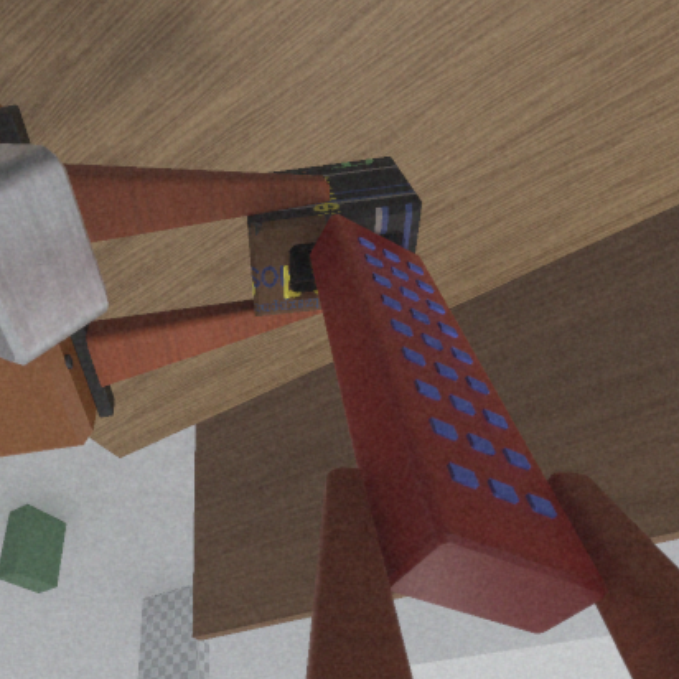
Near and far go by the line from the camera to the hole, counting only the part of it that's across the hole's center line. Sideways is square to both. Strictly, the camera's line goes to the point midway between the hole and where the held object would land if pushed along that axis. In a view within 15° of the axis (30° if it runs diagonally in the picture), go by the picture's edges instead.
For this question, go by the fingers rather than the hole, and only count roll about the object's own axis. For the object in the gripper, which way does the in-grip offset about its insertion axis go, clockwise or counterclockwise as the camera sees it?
clockwise

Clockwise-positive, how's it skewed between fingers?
+23°

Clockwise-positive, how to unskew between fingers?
-23°

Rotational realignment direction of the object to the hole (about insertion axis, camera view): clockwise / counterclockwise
counterclockwise

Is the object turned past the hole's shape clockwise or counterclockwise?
clockwise

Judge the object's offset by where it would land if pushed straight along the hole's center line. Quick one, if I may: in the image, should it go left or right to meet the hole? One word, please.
left
